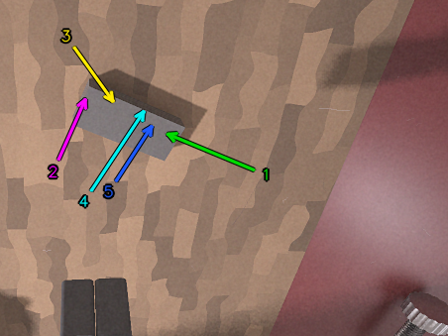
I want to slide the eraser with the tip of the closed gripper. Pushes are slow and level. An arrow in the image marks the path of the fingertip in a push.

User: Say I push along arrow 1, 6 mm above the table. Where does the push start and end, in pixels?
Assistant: From (253, 169) to (168, 134)

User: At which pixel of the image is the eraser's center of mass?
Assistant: (128, 121)

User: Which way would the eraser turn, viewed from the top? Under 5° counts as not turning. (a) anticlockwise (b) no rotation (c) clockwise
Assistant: b
